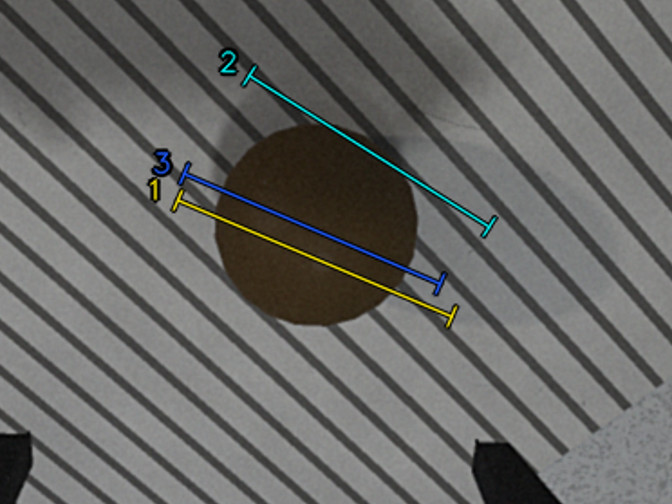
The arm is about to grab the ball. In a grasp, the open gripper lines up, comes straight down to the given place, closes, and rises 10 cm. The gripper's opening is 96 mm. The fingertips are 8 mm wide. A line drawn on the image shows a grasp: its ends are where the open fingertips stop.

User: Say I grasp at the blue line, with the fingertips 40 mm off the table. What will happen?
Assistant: It's held firmly, and lifts cleanly.
